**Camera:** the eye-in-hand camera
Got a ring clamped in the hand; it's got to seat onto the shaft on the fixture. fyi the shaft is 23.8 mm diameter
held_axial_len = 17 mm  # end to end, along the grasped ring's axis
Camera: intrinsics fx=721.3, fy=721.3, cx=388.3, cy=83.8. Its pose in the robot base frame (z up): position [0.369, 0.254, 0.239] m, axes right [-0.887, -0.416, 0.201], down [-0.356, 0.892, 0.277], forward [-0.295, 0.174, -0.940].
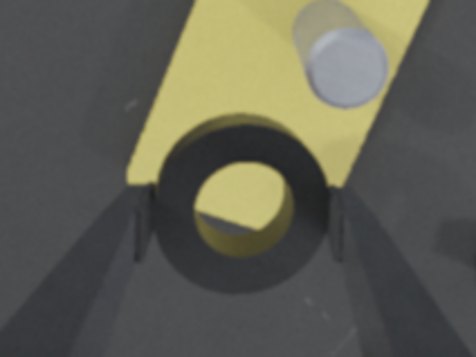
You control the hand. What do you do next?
Swing the ring's back end 6° left and 7° away from the camera, pivoting on its leading end. Move the ring 36.8 mm right and 25.6 mm towards the camera. Then push it straight on.
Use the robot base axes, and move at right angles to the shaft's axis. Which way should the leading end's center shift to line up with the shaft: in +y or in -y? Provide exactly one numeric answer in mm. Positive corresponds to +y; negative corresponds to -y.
-42.1
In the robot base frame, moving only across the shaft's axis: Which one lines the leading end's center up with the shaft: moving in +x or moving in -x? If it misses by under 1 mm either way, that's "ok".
-x
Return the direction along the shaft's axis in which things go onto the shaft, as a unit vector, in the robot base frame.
[0.00, 0.00, -1.00]
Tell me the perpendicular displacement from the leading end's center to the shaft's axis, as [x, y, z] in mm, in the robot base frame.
[-15.4, -42.1, 0.0]
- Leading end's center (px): [239, 191]
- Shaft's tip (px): [348, 71]
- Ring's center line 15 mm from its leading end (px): [244, 207]
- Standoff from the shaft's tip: 5.0 mm
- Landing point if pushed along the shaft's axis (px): [239, 184]
